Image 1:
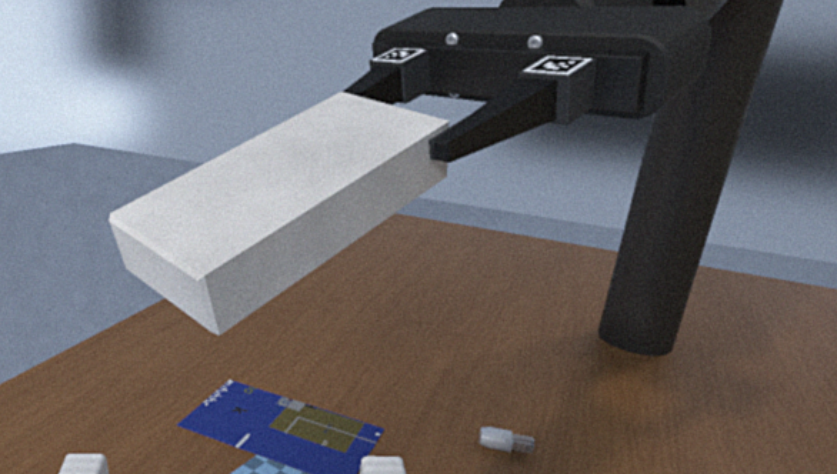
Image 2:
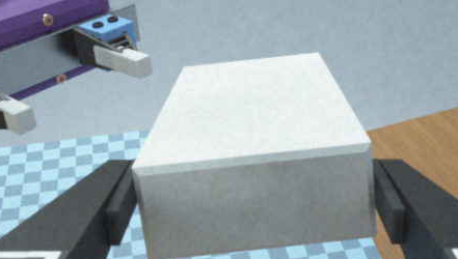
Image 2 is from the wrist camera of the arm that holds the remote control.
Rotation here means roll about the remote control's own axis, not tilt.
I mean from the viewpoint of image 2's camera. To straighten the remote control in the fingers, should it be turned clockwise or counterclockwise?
clockwise

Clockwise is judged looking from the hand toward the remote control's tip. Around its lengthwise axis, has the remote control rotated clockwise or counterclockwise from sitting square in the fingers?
counterclockwise
